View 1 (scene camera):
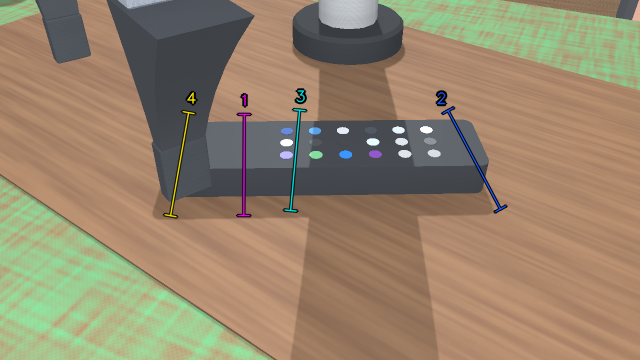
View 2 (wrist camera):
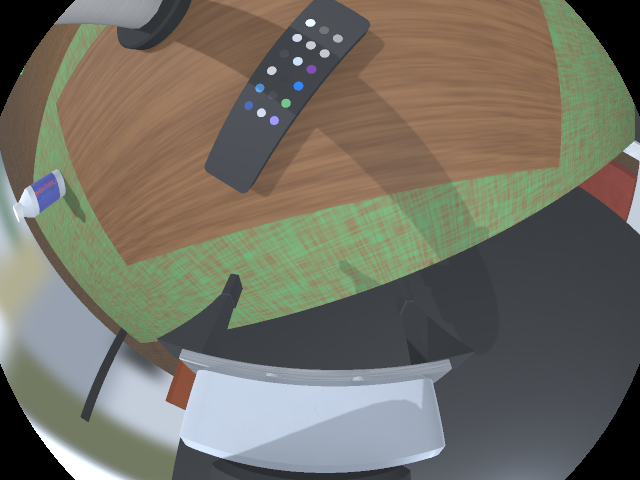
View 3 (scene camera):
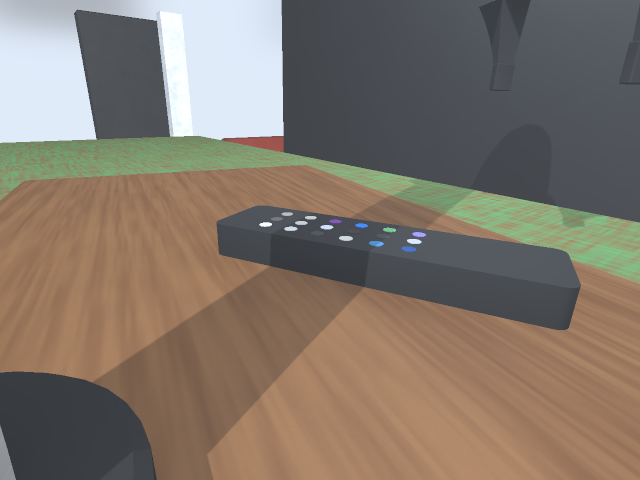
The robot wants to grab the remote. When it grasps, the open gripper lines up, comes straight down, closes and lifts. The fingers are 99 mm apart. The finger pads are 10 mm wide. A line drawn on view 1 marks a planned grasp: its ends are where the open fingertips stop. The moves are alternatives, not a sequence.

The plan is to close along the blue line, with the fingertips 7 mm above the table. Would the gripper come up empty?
No.

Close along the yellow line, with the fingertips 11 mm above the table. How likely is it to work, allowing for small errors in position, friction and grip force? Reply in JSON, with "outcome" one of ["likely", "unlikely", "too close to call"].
{"outcome": "likely"}
